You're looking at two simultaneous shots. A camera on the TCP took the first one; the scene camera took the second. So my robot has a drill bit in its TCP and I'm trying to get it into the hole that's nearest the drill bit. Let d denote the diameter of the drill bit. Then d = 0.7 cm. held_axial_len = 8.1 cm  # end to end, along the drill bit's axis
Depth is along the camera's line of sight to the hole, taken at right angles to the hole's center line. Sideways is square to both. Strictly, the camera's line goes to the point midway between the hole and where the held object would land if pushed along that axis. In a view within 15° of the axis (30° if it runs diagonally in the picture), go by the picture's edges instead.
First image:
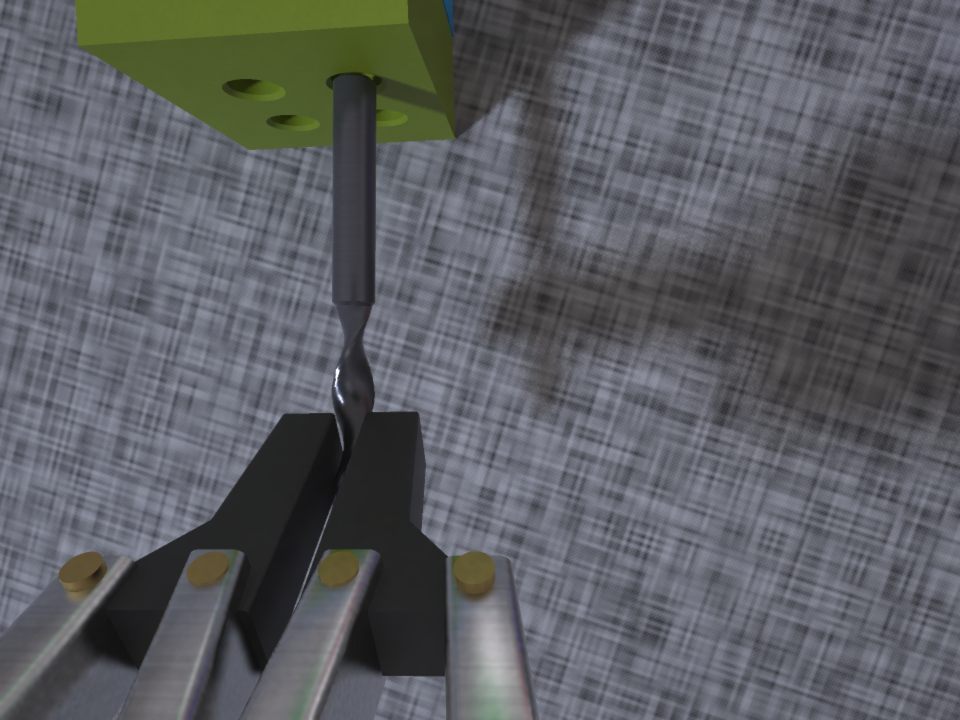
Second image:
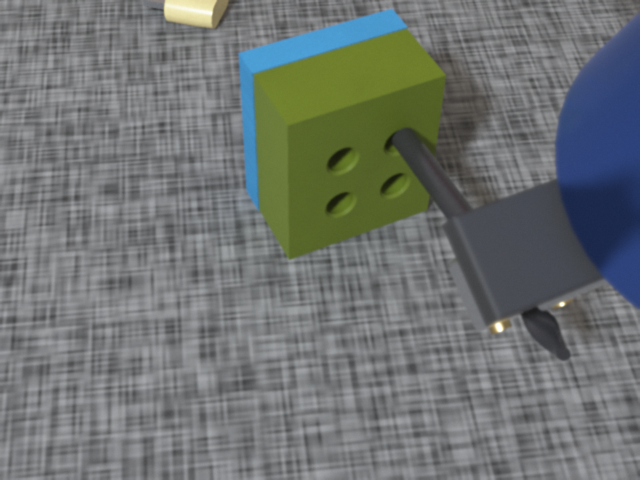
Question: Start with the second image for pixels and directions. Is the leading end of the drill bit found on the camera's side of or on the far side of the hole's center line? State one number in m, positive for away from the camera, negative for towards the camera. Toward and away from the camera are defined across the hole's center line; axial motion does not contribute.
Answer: -0.0021
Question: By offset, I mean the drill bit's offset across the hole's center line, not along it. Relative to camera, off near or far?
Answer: Near
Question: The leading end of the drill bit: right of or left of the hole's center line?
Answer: Right
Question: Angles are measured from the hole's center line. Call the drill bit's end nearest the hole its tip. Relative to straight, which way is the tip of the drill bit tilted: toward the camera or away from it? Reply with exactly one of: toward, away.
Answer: away
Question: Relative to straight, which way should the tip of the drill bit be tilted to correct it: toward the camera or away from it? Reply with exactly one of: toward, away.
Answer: toward
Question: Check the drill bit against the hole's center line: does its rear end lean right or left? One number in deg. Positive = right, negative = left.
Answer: -1
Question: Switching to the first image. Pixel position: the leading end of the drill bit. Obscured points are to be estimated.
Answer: x=354, y=80
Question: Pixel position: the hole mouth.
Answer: x=356, y=84
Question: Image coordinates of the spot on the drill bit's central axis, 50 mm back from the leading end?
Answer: x=353, y=389
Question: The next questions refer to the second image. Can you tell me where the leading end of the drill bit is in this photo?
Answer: x=402, y=135
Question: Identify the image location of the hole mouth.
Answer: x=399, y=142
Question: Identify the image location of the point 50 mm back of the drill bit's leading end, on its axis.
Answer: x=494, y=260
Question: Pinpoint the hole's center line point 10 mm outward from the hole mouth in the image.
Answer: x=417, y=165
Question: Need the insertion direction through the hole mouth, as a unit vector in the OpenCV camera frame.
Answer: [-0.44, -0.69, 0.57]
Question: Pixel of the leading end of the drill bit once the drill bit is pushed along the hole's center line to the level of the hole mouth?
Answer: x=401, y=135
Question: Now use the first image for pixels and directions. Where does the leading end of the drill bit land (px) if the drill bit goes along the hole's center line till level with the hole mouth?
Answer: x=354, y=78
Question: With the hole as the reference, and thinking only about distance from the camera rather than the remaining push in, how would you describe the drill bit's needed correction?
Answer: Further from the camera
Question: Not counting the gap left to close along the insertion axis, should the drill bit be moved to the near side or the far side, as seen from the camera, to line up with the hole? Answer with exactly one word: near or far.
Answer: far
